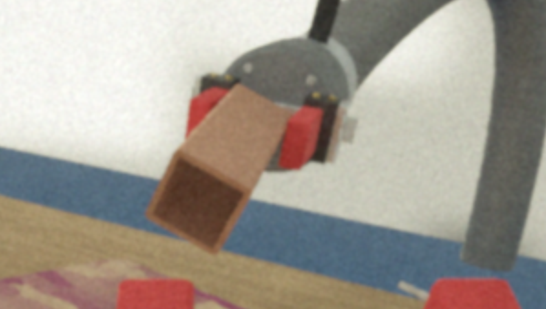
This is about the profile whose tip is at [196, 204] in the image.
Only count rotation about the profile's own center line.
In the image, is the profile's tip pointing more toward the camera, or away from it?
toward

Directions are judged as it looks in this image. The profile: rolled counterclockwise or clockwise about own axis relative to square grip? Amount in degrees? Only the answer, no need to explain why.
clockwise, 18°

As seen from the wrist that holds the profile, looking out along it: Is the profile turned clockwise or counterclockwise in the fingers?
counterclockwise
